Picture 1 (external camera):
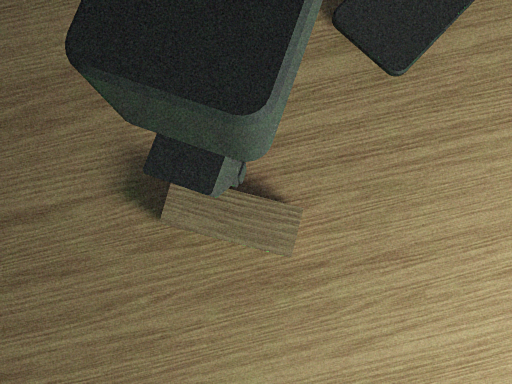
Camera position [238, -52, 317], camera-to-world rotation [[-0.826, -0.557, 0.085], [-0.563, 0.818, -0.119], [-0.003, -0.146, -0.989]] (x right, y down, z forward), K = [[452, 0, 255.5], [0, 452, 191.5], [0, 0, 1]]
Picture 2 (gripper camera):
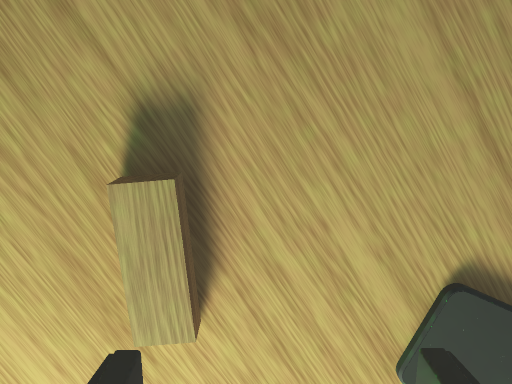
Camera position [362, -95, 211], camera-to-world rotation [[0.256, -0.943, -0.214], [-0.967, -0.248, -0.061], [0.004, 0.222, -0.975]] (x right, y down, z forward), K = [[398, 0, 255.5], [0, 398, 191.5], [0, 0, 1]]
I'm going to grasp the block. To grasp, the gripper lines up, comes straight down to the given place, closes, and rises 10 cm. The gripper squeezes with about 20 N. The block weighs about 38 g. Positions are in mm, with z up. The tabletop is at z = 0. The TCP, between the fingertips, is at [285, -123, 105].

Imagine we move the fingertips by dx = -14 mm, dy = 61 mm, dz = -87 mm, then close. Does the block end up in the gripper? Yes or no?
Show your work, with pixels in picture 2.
Open fingertips: [67, 257] and [229, 256]
Their height above the table: 18 mm
Way in: clear.
The fingers overlap it by 3 mm from their tips.
Width at the pads: 34 mm
Once gripped, the pads press on it head-on.
Weight: about 38 g
Center of mass: [158, 259], 4 mm horizontally from the middle of where it's gripped
The pads can hold that.
Answer: Yes

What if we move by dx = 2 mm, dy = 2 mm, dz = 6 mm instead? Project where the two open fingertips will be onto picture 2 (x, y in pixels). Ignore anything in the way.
[130, 379] and [418, 378]

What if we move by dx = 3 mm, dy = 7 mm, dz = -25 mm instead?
[144, 316] and [374, 315]

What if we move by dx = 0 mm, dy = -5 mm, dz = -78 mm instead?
[195, 271] and [363, 270]

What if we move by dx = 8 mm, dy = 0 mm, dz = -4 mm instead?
[150, 344] and [419, 343]

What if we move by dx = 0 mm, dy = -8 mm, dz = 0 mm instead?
[168, 378] and [440, 376]
